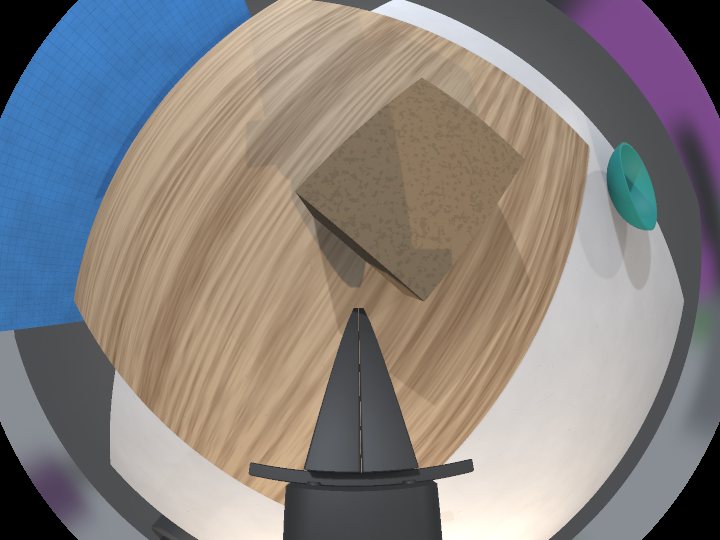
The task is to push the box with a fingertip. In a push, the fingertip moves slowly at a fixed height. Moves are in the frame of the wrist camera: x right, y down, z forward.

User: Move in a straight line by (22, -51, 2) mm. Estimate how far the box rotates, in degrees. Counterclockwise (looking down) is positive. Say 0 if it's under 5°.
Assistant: 0

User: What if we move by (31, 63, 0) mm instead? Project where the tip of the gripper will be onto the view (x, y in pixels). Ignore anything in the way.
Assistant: (406, 405)

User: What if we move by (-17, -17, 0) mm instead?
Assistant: (329, 283)

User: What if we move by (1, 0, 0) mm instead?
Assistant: (361, 312)
